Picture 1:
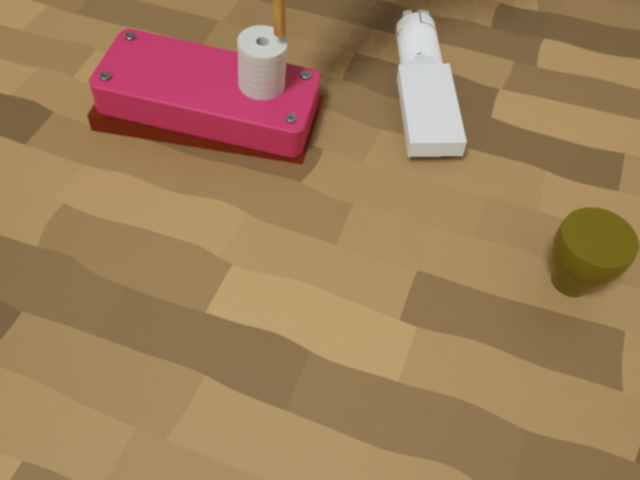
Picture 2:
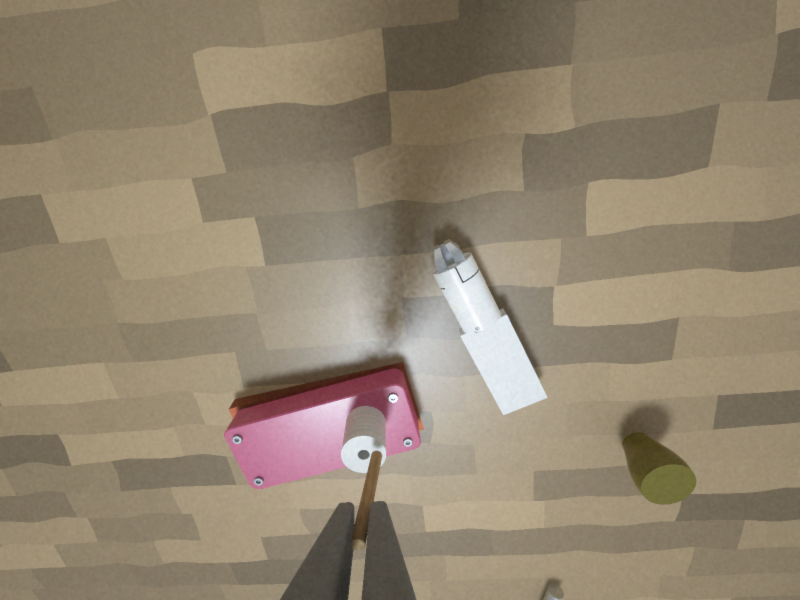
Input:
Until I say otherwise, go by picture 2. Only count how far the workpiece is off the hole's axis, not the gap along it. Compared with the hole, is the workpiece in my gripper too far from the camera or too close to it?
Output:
It's too close to the camera.
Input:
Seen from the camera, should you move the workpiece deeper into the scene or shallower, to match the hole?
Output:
Deeper
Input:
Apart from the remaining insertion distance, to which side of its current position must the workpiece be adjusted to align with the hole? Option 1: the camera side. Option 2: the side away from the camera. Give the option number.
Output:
2
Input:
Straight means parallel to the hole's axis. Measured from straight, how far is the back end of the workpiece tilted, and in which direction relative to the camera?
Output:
4°, toward the camera
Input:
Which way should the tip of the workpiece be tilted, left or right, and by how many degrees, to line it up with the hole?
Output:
Left, 7 degrees
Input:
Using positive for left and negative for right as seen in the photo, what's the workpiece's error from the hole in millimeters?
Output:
-4.8 mm
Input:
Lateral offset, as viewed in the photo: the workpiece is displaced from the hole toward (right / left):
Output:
Right
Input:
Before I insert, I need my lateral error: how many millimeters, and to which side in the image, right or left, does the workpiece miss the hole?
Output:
4.8 mm, right
